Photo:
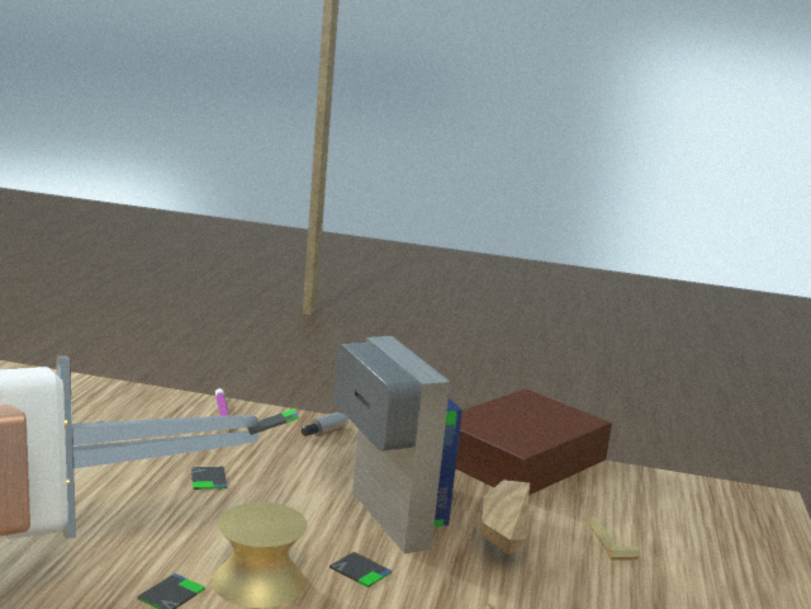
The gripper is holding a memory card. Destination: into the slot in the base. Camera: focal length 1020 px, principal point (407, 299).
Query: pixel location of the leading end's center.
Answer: (296, 413)
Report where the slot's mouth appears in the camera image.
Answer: (362, 399)
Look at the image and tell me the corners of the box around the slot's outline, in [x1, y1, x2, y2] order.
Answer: [354, 389, 370, 410]
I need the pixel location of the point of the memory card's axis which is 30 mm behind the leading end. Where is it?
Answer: (251, 428)
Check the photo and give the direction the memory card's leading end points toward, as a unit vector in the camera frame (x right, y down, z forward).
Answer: [0.93, -0.30, 0.20]
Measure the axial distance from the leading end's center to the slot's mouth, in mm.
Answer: 45.5 mm
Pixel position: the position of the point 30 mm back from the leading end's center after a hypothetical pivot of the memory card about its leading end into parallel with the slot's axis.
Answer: (251, 417)
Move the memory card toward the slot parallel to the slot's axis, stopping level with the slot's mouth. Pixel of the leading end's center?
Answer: (361, 407)
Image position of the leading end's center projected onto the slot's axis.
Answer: (296, 405)
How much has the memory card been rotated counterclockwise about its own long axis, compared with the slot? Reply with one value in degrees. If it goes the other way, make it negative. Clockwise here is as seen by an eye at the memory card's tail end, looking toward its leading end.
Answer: 15
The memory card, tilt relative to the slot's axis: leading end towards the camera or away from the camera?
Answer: Towards
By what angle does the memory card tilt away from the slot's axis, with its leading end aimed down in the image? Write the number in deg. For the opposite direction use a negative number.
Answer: -14
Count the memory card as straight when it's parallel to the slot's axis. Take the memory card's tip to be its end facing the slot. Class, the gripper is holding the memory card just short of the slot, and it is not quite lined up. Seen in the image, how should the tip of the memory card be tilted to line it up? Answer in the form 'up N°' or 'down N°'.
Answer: down 14°
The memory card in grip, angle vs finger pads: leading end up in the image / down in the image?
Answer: Up
